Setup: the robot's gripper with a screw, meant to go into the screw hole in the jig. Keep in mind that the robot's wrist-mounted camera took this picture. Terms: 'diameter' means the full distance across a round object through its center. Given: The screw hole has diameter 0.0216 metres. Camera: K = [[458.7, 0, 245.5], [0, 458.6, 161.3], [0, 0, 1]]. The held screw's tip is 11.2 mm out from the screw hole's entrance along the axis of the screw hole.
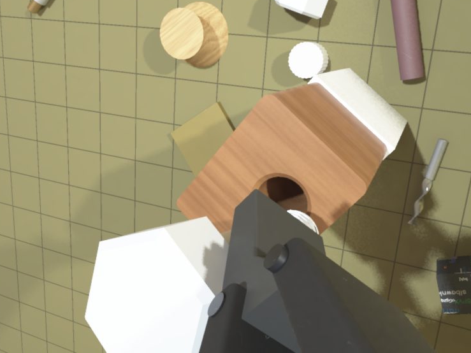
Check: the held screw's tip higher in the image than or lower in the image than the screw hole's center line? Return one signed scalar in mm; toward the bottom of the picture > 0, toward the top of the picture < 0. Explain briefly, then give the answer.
Tip at (294, 235), screw hole at (279, 204)
Gap along the axis ≈ 11.2 mm
Pushed straight in, it lands at (302, 225)
Its miss has a component of 17.9 px toward the bottom of the picture
Scale that way ≈ 2.4 px/mm
Offset = 17.9 / 2.4 = 7.5 mm
Final answer: 7.5
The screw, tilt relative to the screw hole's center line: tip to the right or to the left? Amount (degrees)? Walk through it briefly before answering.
Tip at (294, 235)
50 mm back along its center line: (227, 268)
If it were straight, that would be at (242, 303)
The difference has a component of 16.2 px to the left
At about 3.44 px/mm, that's 16.2 / 3.44 = 4.7 mm
Its back end leans asin(4.7 / 50) = 5° that way, so its tip points to the right
Final answer: right, 5°
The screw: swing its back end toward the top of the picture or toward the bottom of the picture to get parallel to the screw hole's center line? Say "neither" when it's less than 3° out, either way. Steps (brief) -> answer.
Tip at (294, 235)
50 mm back along its center line: (227, 268)
If it were straight, that would be at (242, 303)
The difference has a component of 29.2 px toward the top of the picture
At about 3.33 px/mm, that's 29.2 / 3.33 = 8.8 mm
Its back end leans asin(8.8 / 50) = 10° that way, so its tip points toward the bottom of the picture
Final answer: down
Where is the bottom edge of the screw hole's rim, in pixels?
(279, 229)
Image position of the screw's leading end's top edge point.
(296, 211)
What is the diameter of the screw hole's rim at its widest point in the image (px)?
55 px
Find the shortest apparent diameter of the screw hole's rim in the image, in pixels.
49 px
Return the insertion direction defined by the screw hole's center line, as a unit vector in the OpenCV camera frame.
[0.38, -0.22, 0.90]
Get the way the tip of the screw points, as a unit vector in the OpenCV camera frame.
[0.46, -0.04, 0.89]
